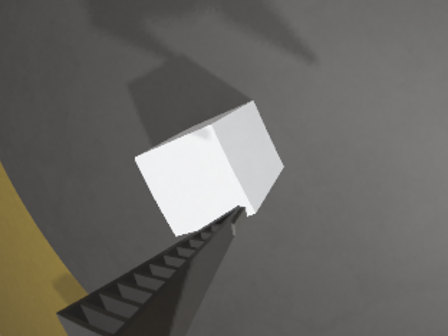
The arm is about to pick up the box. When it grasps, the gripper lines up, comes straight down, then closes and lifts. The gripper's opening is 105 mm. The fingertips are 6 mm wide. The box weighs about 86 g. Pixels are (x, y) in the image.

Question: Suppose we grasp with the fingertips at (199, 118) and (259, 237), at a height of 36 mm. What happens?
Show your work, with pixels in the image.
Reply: Way in: clear.
The fingers overlap it by 48 mm from their tips.
Width at the pads: 60 mm
Once gripped, the pads press on it head-on.
Weight: about 86 g
Center of mass: (215, 164), 2 mm horizontally from the middle of where it's gripped
The pads can hold that.
Answer: It's held firmly, and lifts cleanly.
